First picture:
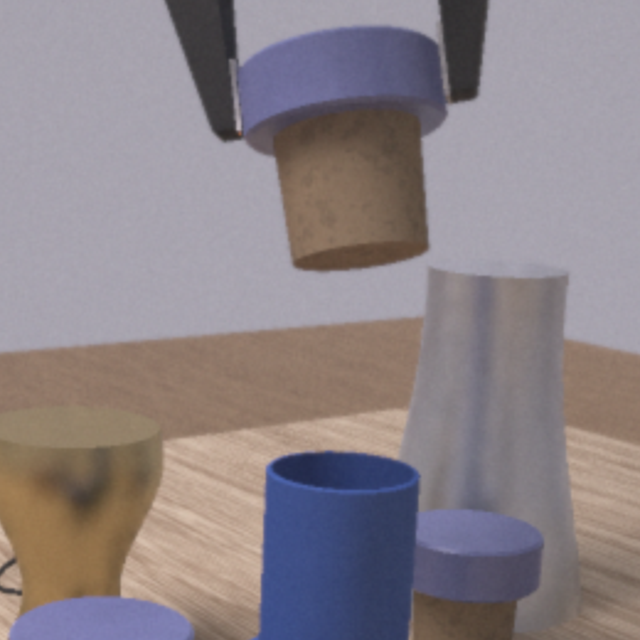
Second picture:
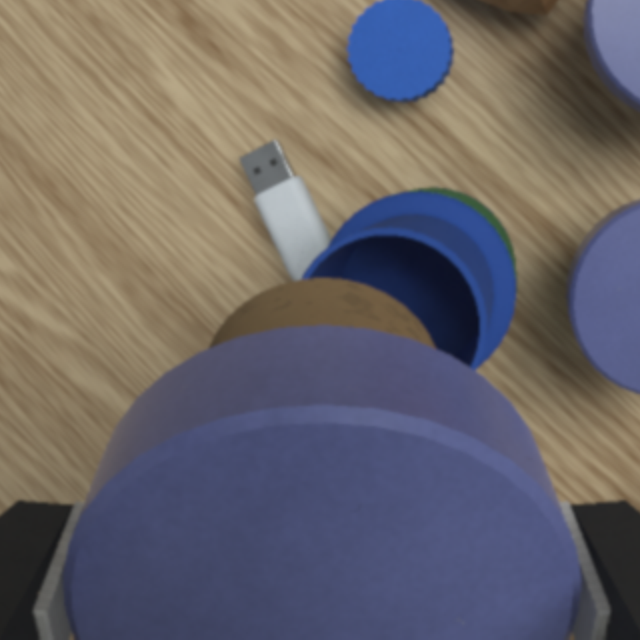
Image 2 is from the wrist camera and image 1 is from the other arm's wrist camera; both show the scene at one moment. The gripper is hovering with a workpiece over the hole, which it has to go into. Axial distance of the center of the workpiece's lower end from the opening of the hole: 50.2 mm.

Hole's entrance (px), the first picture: [343, 470]
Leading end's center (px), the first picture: [360, 257]
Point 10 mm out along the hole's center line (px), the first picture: [345, 428]
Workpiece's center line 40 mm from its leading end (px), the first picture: [340, 83]
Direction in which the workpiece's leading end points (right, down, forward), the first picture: [0.11, 0.99, -0.06]
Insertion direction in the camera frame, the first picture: [-0.04, 0.97, 0.25]
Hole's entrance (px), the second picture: [386, 326]
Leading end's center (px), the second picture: [321, 387]
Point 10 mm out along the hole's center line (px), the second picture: [378, 336]
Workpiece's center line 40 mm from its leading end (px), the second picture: [321, 592]
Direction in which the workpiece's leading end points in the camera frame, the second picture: [0.00, -0.20, 0.98]
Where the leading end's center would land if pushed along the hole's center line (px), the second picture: [379, 323]
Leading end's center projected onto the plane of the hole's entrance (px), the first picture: [348, 471]

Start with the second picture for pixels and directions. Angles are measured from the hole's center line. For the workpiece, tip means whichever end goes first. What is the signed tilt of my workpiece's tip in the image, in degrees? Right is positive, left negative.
-11°

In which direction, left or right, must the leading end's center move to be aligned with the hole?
Right

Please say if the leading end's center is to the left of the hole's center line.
Yes

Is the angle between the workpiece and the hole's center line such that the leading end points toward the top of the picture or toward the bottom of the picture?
Up
